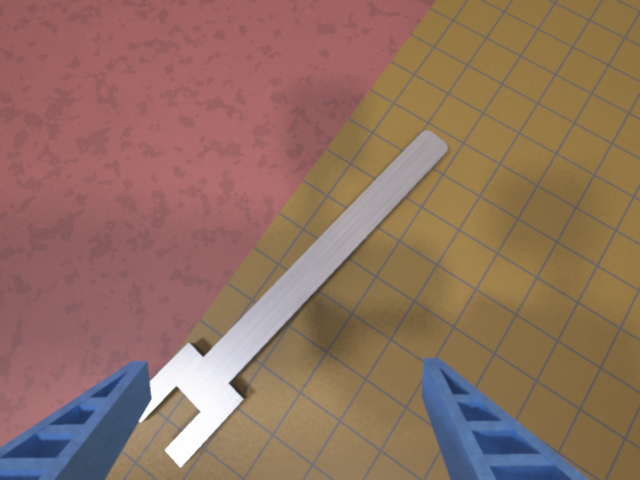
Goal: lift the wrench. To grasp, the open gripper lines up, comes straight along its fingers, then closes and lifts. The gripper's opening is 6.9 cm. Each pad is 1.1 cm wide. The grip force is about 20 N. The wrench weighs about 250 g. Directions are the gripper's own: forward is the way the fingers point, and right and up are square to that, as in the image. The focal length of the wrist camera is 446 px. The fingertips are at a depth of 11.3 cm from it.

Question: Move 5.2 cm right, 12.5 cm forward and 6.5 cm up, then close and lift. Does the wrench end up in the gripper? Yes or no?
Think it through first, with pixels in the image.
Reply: Open fingertips: (337, 118) and (478, 116)
Their height above the table: 1.8 cm
Way in: clear.
Between the pads: nothing. They close 1.3 cm to the side of it.
Answer: No

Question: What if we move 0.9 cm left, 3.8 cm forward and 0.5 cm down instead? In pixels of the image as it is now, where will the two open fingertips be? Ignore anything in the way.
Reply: (167, 330) and (371, 328)

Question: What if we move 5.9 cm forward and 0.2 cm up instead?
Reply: (207, 289) and (388, 287)
